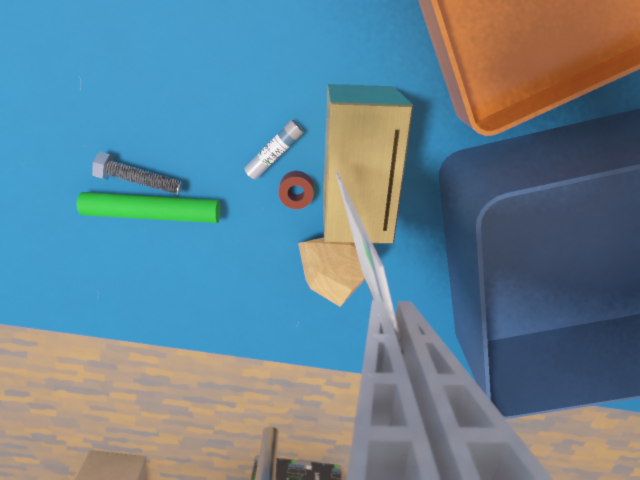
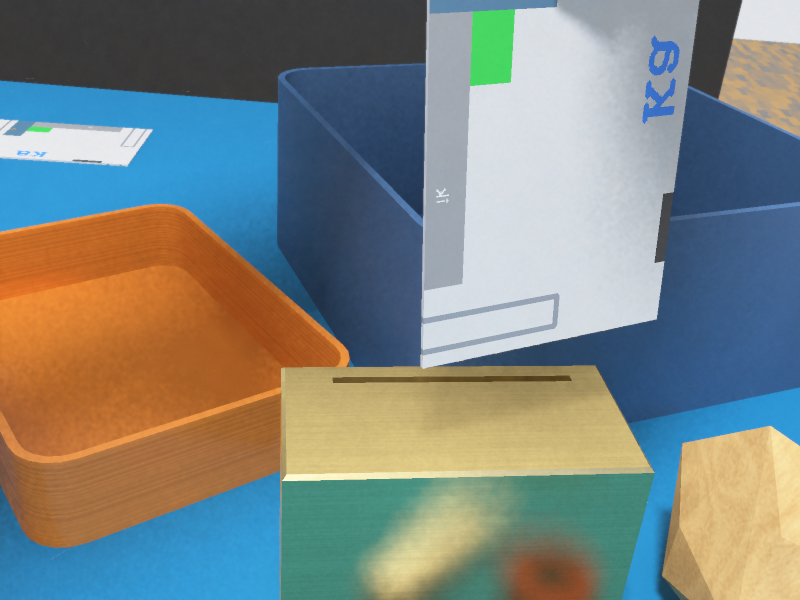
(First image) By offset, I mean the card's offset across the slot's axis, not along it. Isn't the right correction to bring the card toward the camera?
Yes

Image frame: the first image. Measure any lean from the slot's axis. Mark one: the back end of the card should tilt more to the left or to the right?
left

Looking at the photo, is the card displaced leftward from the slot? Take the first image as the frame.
Yes

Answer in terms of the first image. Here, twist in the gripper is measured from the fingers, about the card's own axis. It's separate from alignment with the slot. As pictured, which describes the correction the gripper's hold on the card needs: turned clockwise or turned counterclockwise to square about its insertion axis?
It needs to be turned clockwise.

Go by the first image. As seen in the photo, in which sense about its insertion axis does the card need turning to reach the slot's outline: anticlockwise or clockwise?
clockwise

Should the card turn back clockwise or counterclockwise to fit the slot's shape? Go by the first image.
clockwise

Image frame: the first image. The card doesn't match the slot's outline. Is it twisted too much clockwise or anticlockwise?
anticlockwise
